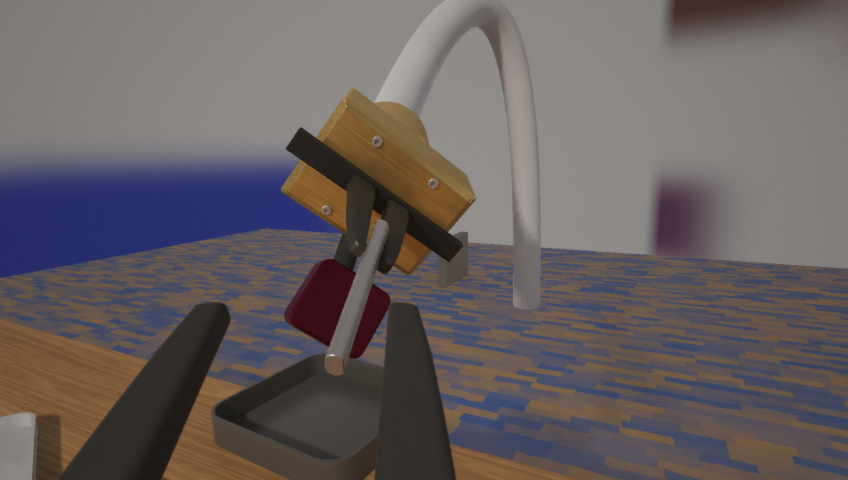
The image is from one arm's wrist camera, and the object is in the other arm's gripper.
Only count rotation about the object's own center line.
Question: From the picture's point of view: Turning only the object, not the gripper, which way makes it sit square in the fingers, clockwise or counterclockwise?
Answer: Clockwise
